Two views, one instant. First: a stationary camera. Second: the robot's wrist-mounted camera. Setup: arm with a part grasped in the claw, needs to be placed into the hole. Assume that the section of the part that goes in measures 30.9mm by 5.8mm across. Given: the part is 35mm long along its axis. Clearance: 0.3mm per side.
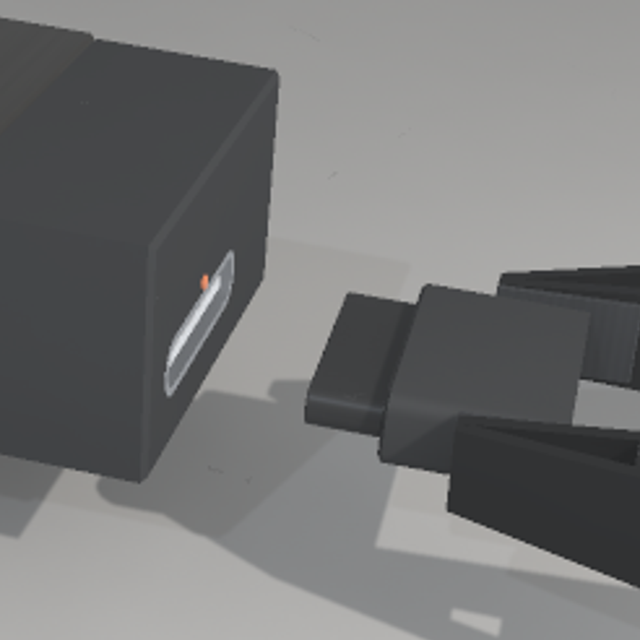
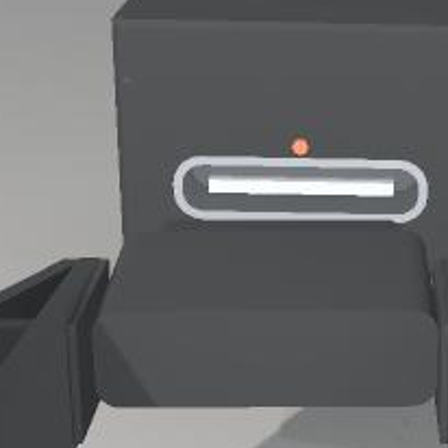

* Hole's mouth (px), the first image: (201, 320)
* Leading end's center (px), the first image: (326, 354)
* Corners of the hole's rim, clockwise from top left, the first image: (232, 252), (230, 292), (167, 394), (169, 352)
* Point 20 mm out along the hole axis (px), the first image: (339, 347)
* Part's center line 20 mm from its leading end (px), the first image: (468, 381)
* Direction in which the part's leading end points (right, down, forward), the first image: [-0.97, -0.20, 0.11]
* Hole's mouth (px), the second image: (300, 189)
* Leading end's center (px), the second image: (278, 241)
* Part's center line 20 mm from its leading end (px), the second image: (272, 304)
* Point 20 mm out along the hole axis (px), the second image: (291, 240)
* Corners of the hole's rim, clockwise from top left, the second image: (182, 164), (418, 169), (417, 215), (183, 210)
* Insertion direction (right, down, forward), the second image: [0.00, -0.38, 0.93]
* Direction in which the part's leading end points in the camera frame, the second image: [-0.04, -0.39, 0.92]
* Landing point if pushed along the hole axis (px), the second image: (288, 193)
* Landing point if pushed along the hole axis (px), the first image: (197, 329)
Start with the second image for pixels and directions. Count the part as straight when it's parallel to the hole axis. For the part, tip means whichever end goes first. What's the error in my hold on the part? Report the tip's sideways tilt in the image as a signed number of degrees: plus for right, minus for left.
-2°
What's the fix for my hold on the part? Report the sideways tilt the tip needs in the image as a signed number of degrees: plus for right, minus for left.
2°
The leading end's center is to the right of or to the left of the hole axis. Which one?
Left
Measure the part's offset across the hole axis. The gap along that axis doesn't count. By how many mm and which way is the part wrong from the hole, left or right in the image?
1.5 mm left
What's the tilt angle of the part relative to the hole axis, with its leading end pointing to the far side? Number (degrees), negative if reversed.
0
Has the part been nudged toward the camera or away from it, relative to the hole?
Away from it
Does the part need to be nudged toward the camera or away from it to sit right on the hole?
Toward it
